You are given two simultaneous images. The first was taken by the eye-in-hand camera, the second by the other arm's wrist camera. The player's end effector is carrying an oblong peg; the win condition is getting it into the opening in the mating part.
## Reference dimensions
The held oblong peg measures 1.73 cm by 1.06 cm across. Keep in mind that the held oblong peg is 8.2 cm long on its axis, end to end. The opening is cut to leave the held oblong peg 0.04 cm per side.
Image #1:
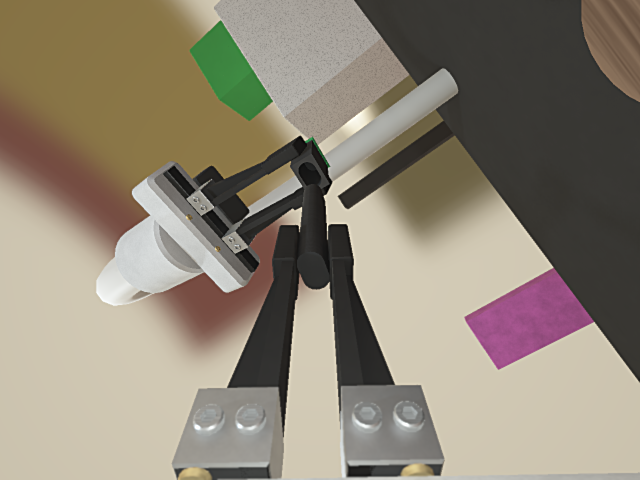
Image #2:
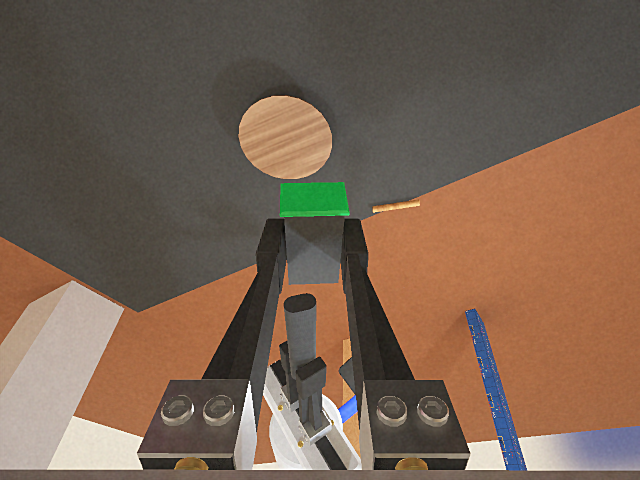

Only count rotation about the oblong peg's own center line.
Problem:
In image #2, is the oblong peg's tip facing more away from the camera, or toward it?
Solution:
Toward
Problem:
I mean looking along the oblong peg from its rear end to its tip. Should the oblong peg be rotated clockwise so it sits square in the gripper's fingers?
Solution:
Yes
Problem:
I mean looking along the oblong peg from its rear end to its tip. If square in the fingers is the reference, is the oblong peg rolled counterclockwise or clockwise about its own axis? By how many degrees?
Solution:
Counterclockwise, 18 degrees
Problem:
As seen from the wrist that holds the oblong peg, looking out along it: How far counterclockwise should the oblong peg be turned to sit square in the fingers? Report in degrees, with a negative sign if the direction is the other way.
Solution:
-18
